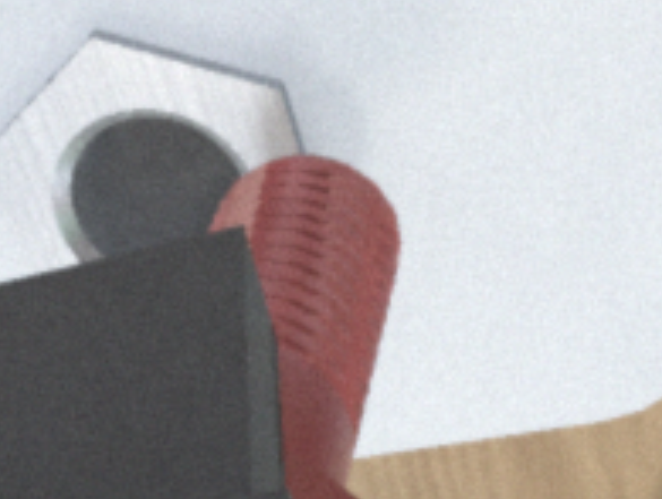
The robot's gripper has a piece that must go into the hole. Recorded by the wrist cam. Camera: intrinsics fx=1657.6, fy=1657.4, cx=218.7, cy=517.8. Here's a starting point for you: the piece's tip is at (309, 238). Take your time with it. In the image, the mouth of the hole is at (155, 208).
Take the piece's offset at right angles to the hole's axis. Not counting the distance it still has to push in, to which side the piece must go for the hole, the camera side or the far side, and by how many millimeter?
To the far side, 7.6 mm.
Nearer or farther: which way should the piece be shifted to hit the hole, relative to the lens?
Farther
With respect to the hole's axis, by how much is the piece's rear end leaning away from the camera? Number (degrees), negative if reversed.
-3
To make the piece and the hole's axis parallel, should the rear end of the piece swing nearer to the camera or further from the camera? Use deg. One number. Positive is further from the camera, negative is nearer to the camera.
3
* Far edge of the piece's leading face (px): (282, 308)
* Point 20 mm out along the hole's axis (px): (104, 328)
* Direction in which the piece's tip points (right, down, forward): [0.19, -0.58, 0.79]
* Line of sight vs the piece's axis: 28°
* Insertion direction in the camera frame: [0.18, -0.63, 0.76]
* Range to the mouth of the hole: 15.2 cm
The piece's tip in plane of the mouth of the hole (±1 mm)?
No
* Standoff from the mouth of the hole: 8.6 mm
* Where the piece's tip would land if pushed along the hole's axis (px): (322, 189)
